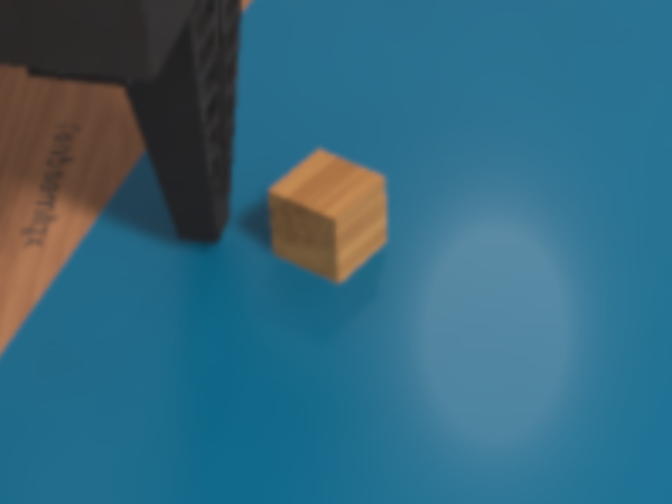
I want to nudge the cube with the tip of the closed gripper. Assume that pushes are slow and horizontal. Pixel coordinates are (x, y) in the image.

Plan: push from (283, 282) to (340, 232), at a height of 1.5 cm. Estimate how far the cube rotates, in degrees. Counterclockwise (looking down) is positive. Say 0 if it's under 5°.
27
